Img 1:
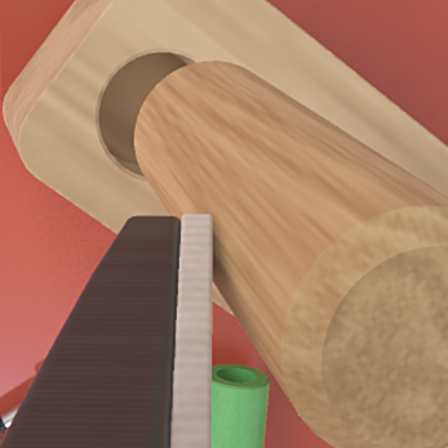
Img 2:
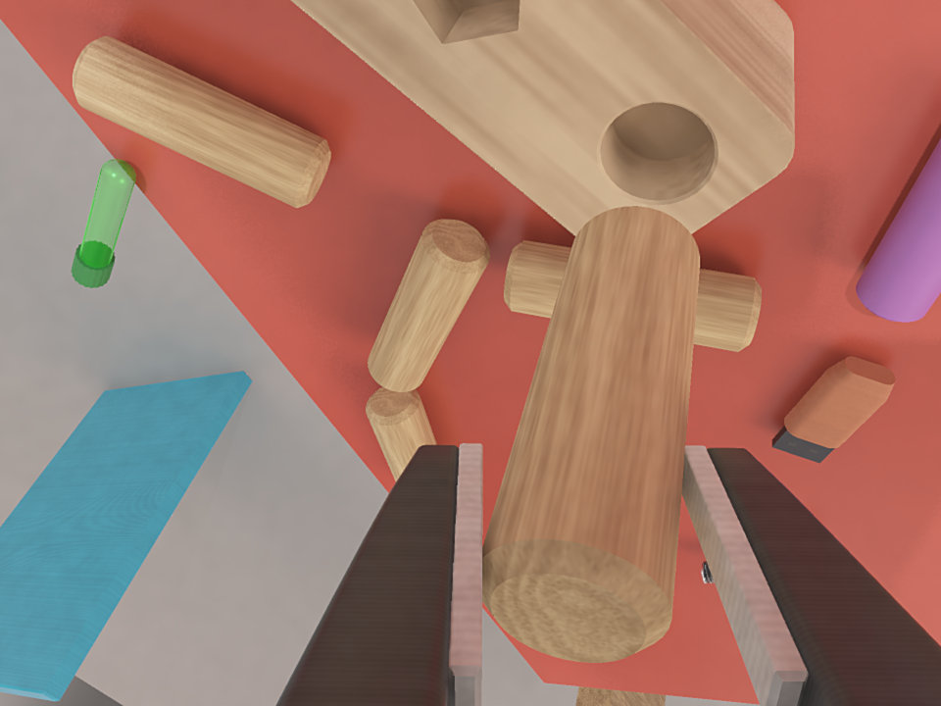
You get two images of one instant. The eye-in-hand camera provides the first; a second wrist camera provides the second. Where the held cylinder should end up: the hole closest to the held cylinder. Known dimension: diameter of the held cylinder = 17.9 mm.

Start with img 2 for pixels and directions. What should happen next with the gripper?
Tilt the held cylinder's rear end 5.8° away from the camera, pivoting on its tip. Move the held cylinder 1 mm towards the camera. Then slide it straight in.
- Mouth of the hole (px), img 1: [163, 116]
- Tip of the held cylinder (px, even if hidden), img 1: [205, 132]
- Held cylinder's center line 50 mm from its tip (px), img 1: [370, 295]
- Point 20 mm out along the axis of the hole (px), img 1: [196, 135]
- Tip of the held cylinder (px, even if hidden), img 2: [635, 254]
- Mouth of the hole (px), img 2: [656, 155]
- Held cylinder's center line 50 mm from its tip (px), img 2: [581, 539]
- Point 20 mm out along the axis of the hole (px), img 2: [640, 231]
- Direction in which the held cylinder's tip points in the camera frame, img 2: [0.26, -0.64, 0.72]
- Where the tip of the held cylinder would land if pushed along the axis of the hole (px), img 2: [654, 161]
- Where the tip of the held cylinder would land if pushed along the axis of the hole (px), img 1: [164, 109]
